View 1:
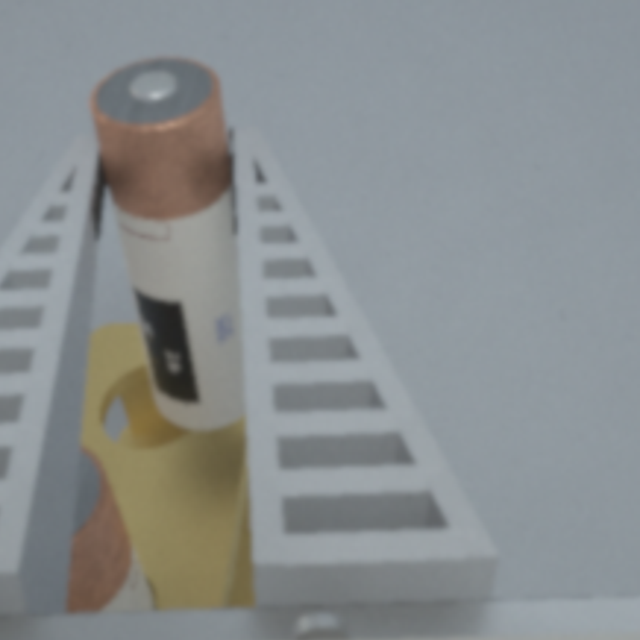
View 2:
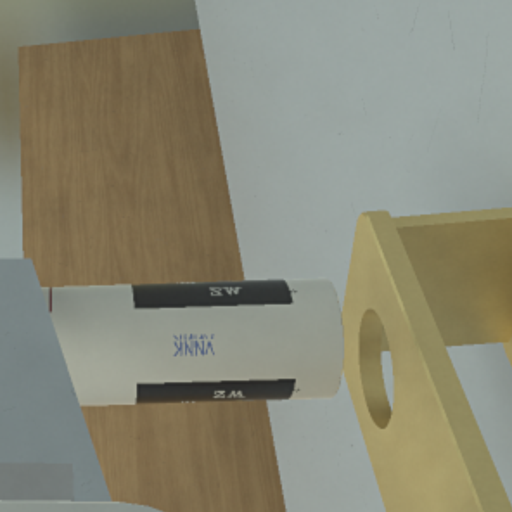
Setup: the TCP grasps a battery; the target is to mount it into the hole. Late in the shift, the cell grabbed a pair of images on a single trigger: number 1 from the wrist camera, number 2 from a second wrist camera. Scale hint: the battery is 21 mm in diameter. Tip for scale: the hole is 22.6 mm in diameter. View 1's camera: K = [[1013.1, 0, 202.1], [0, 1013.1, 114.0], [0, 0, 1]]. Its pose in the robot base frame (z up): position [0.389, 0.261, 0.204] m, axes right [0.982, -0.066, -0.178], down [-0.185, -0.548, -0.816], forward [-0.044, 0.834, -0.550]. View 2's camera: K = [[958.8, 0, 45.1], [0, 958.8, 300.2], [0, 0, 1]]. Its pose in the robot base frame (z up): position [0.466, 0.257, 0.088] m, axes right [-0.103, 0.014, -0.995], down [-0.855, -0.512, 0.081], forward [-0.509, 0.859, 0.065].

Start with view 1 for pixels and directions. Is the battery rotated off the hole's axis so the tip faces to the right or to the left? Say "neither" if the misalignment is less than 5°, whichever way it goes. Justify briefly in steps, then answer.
Tip at (207, 387)
50 mm back along its center line: (171, 188)
If it were straight, that would be at (155, 190)
The difference has a component of 16.4 px to the right
At about 5.9 px/mm, that's 16.4 / 5.9 = 2.8 mm
Its rear end leans asin(2.8 / 50) = 3° that way, so its tip points to the left
Answer: neither
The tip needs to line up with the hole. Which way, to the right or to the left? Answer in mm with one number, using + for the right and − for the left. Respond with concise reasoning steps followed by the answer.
Tip at (207, 387), hole at (152, 404)
Gap along the axis ≈ 11.1 mm
Pushed straight in, it lands at (216, 424)
Its miss has a component of 56.4 px to the right
Scale that way ≈ 4.87 px/mm
Offset = 56.4 / 4.87 = 11.6 mm
Answer: -11.6
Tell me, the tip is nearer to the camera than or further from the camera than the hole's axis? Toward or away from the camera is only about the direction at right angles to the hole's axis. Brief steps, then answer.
View 1: tip at (207, 387), hole at (152, 404)
View 2: tip at (328, 337), hole at (375, 368)
Let g be the gap along the axis, d the offset away from view 1's camera, and s the offset to the right in view 1
s ≈ 11.6 mm
In view 1 it looks -0.5 mm out along the axis: 0.67 g + 0.74 d - 0.03 s = -0.5
In view 2 it looks 7.1 mm out along the axis: 0.97 g + 0.23 d - 0.11 s = 7.1
Solving: g = 11.1 mm, d = -10.2 mm
Answer: nearer
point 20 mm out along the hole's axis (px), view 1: (131, 338)
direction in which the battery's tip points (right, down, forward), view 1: [0.12, 0.82, 0.55]
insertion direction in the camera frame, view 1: [0.18, 0.82, 0.55]
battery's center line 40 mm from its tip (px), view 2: (98, 345)
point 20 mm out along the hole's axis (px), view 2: (267, 376)
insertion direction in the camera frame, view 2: [0.99, -0.08, -0.06]
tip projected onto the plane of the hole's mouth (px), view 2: (393, 332)
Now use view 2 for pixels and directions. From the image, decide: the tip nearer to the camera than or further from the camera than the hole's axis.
nearer
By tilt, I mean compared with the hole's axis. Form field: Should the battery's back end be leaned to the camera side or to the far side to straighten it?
The back end should be leaned 2° to the far side.
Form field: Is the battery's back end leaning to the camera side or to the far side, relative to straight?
The back end leans 2° to the camera side.
